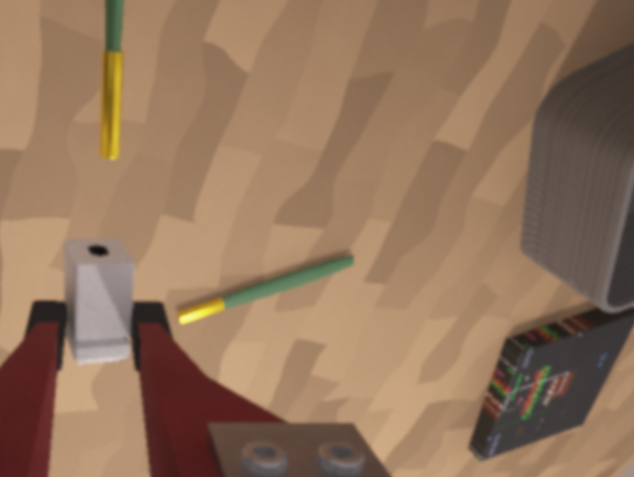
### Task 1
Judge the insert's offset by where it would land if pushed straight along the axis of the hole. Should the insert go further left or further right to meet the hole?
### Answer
left
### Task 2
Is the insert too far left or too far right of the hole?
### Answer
right
